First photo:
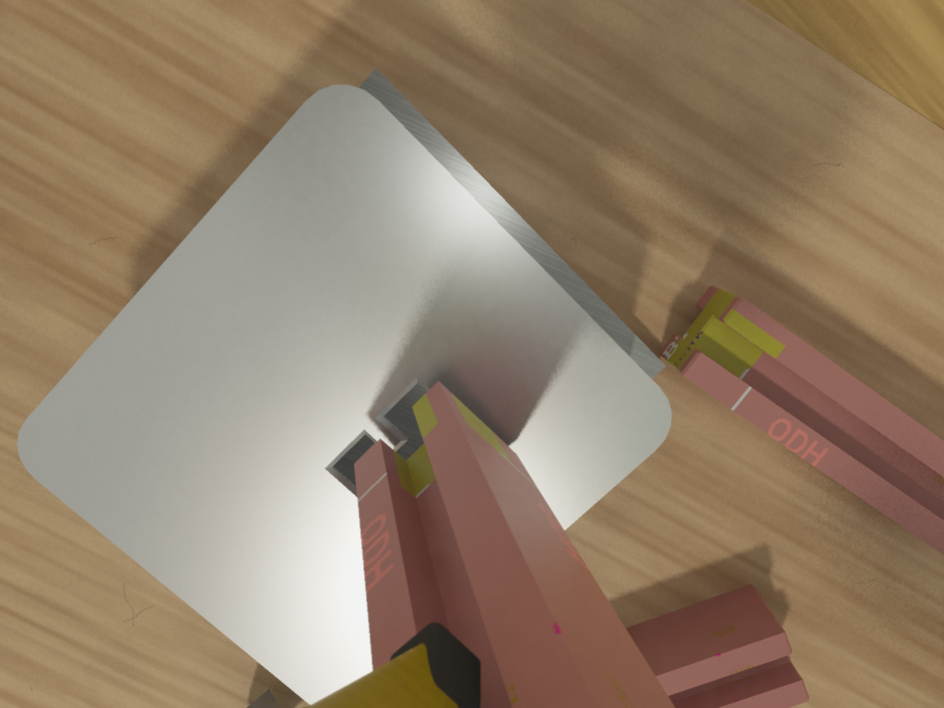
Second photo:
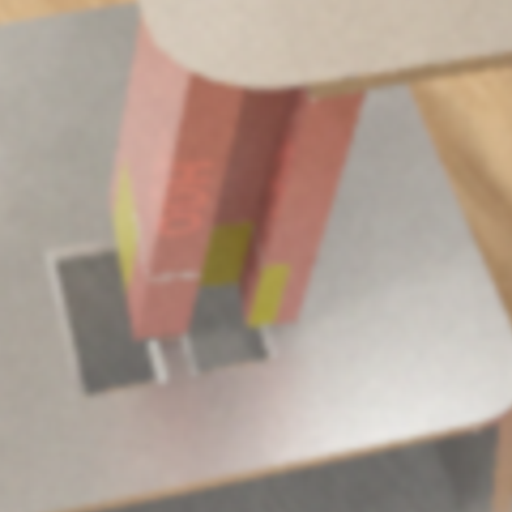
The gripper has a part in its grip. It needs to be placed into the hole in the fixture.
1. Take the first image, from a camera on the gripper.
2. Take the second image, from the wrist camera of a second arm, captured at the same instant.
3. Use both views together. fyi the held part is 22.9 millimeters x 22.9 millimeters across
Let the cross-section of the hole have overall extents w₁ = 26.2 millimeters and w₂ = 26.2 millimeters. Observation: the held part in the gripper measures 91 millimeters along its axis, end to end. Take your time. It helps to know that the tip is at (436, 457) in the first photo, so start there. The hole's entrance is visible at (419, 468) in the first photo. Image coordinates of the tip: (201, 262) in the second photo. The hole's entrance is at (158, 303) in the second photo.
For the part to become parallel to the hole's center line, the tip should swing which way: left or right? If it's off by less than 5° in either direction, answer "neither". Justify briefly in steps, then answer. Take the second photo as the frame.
Tip at (201, 262)
30 mm back along its center line: (230, 138)
If it were straight, that would be at (195, 109)
The difference has a component of 33.5 px right
At about 7.56 px/mm, that's 33.5 / 7.56 = 4.4 mm
Its rear end leans asin(4.4 / 30) = 8° that way, so its tip points left
=> right
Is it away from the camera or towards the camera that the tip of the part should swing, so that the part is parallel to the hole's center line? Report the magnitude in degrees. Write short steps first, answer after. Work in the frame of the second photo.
Tip at (201, 262)
30 mm back along its center line: (230, 138)
If it were straight, that would be at (195, 109)
The difference has a component of 27.0 px towards the camera
At about 5.28 px/mm, that's 27.0 / 5.28 = 5.1 mm
Its rear end leans asin(5.1 / 30) = 10° that way, so its tip points away from the camera
=> 10° towards
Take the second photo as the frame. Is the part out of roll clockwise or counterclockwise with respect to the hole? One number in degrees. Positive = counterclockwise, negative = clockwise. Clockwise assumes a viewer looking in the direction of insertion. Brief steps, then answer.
Across its tip, its midline runs from (126, 269) to (275, 255)
Matched to the hole, that would run from (126, 271) to (275, 253)
So it's rolled about 2° clockwise
=> -2
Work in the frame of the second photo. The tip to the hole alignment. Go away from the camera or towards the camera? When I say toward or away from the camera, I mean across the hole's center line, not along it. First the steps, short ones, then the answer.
The second photo: tip at (201, 262), hole at (158, 303)
The first photo: tip at (436, 457), hole at (419, 468)
Let g be the gap along the axis, d the offset away from the second photo's camera, and s the offset to the right in the second photo
s ≈ 6.3 mm
In the second photo it looks 5.3 mm out along the axis: 0.66 g + 0.75 d - 0.01 s = 5.3
In the first photo it looks -3.0 mm out along the axis: 0.4 g - 0.6 d - 0.69 s = -3.0
Solving: g = 6.1 mm, d = 1.8 mm
=> towards
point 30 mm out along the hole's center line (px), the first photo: (402, 540)
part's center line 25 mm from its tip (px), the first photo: (459, 521)
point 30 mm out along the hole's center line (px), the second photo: (150, 153)
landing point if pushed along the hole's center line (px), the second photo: (202, 291)
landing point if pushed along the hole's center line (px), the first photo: (438, 446)
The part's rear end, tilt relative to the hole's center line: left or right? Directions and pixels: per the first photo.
right
